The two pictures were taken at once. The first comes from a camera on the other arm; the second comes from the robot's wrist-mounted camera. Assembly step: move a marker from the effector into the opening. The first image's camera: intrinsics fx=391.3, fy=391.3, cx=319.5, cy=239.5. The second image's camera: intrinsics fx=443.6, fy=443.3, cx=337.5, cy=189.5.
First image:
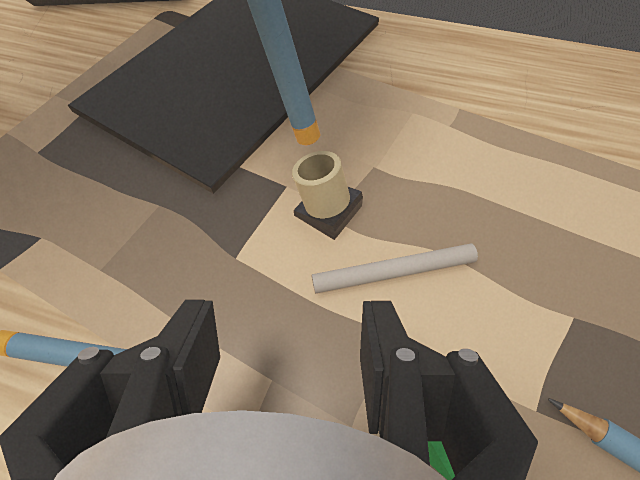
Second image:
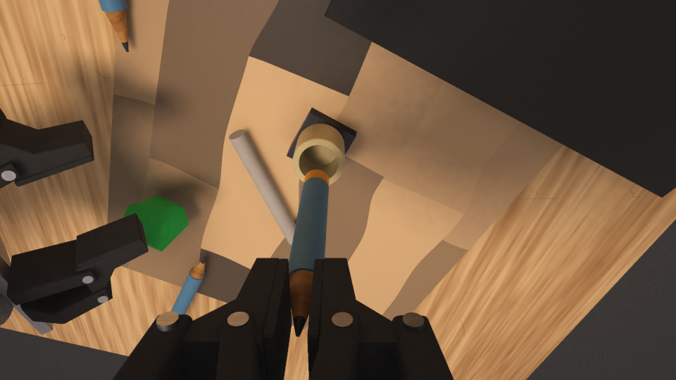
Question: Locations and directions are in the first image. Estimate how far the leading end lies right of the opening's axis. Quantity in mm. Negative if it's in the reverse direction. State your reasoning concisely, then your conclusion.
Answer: Leading end at (309, 138), opening at (315, 167)
Gap along the axis ≈ 17.0 mm
Pushed straight in, it lands at (318, 166)
Its miss has a component of 2.2 px right
Scale that way ≈ 2.03 px/mm
Offset = 2.2 / 2.03 = 1.1 mm
Answer: 1.1
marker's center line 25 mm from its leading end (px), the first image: (293, 89)
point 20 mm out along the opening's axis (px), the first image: (304, 133)
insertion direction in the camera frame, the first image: [0.24, 0.62, 0.75]
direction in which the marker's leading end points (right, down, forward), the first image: [0.24, 0.62, 0.75]
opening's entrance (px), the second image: (318, 163)
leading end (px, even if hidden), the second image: (316, 180)
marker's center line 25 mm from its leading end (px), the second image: (313, 205)
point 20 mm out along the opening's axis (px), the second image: (316, 180)
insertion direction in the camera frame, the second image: [0.01, -0.43, 0.90]
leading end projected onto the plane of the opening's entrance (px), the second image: (318, 165)
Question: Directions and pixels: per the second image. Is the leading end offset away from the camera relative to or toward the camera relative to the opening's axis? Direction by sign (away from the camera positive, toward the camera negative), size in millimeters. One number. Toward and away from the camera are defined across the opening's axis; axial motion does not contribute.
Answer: 1.1
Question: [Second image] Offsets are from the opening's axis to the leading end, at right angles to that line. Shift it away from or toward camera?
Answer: Toward
